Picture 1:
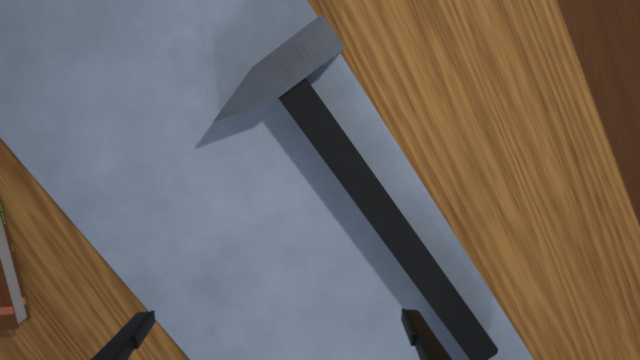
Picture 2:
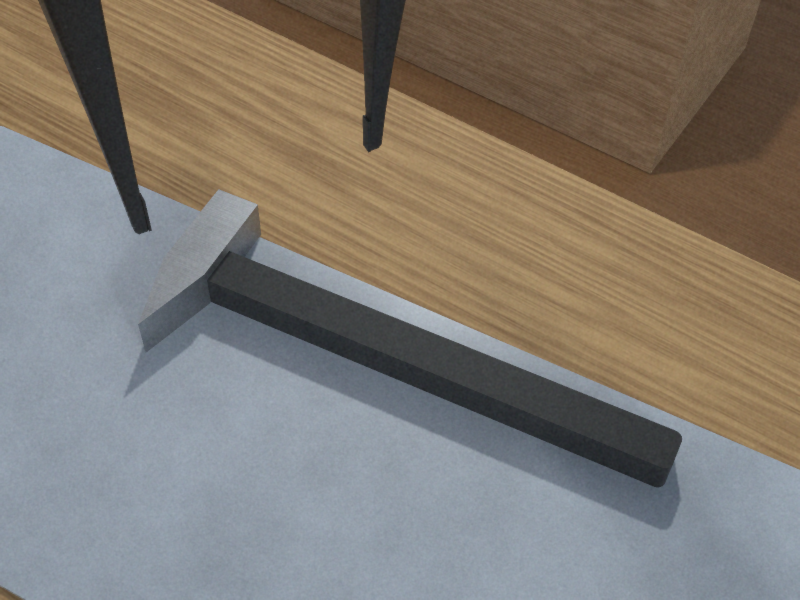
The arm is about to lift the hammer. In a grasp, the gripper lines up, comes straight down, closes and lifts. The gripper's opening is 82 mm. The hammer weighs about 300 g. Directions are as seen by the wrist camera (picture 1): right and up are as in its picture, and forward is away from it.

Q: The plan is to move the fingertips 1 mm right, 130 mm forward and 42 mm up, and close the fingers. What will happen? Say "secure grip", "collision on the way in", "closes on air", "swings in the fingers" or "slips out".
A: collision on the way in

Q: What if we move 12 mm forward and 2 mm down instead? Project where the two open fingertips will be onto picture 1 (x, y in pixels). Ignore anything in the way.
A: [168, 311] and [394, 309]

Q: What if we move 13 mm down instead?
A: [155, 355] and [401, 352]
